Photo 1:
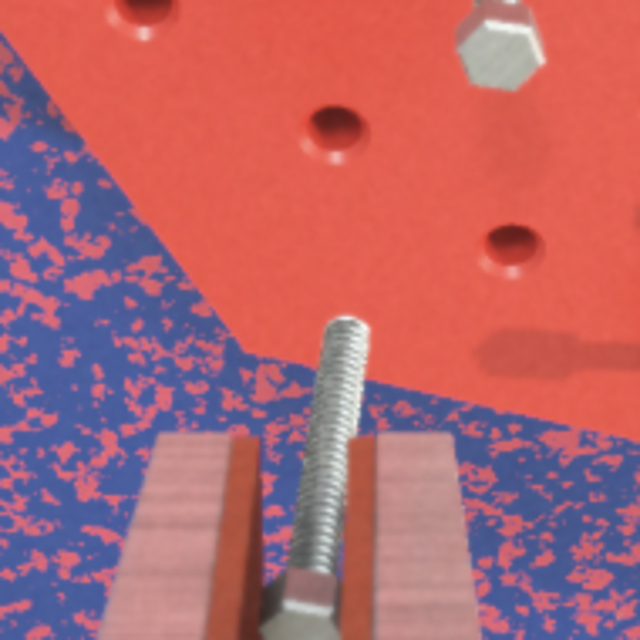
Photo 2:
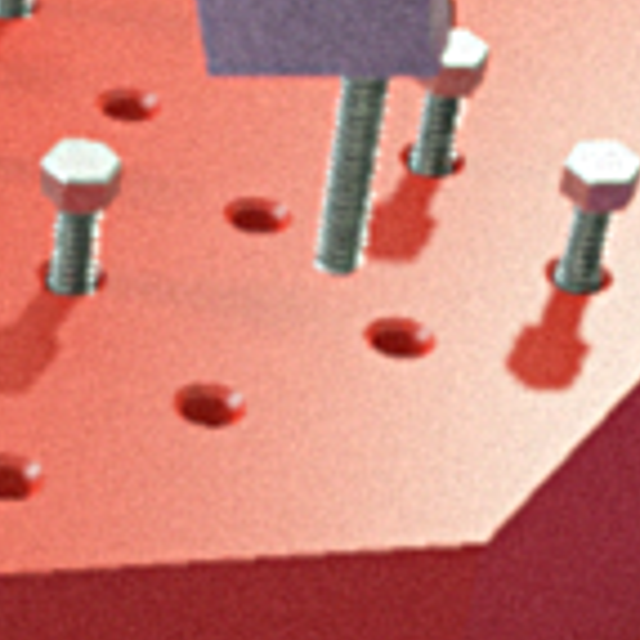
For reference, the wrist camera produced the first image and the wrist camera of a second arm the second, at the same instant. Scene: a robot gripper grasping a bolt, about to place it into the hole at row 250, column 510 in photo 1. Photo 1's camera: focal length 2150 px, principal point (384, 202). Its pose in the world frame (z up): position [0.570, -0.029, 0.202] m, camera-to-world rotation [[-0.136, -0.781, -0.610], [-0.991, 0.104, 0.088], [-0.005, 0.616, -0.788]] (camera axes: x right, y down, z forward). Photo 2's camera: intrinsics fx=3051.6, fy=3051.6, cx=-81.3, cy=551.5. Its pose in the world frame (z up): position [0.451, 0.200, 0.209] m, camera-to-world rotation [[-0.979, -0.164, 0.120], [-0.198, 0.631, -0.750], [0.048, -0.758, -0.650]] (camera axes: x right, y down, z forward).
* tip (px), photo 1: (347, 331)
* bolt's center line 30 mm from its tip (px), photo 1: (306, 601)
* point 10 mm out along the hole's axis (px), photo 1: (515, 322)
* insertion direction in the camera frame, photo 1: [0.00, -0.62, 0.79]
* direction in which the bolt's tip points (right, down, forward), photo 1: [0.09, -0.62, 0.78]
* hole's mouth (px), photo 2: (399, 338)
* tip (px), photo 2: (337, 263)
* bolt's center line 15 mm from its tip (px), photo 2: (360, 116)
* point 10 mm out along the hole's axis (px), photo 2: (417, 245)
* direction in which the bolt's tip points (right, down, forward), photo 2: [-0.03, 0.71, 0.71]
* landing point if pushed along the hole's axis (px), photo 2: (310, 420)
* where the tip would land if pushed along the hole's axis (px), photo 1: (350, 211)
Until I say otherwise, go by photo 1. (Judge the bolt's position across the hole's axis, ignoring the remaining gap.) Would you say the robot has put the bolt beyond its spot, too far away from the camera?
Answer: No
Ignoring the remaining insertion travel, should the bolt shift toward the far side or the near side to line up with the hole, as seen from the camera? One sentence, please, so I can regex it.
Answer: It should shift toward the far side.
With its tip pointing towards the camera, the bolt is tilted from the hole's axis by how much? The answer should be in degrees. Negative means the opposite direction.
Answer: 0.2
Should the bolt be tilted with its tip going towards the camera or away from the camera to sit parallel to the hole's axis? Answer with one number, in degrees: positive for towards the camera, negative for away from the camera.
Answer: -0.2
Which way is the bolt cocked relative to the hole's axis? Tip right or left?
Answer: right
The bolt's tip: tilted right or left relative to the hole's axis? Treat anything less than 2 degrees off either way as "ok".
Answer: right
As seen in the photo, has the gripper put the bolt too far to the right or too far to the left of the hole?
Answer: It has put it too far to the left.
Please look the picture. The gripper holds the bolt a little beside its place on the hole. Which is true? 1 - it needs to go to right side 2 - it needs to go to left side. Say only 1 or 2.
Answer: 1
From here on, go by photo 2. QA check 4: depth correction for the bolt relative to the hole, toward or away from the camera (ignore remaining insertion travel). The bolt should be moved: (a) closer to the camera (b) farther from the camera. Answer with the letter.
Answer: b
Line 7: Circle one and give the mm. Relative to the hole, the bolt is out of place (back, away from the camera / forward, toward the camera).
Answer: Forward, toward the camera, 14 mm
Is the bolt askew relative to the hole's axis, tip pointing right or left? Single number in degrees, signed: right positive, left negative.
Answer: 0.2
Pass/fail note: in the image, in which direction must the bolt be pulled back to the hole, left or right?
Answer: Right
